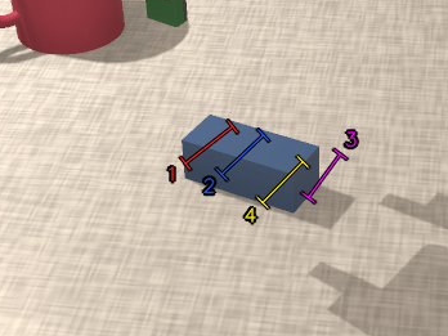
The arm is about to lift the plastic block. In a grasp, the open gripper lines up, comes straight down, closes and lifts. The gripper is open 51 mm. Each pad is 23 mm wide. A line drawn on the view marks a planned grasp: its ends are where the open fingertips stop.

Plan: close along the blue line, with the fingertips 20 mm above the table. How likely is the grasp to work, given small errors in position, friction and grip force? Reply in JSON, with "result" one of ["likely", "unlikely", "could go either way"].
{"result": "likely"}
